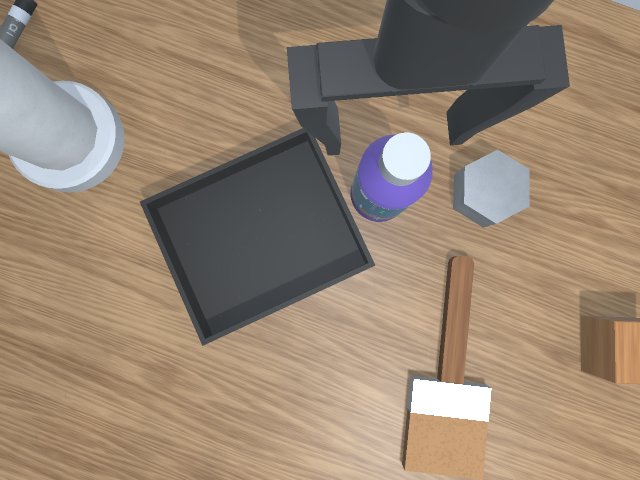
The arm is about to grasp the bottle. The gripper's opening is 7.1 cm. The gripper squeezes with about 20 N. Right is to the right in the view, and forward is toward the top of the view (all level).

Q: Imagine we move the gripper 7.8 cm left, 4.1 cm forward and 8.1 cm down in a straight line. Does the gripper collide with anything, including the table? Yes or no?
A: No
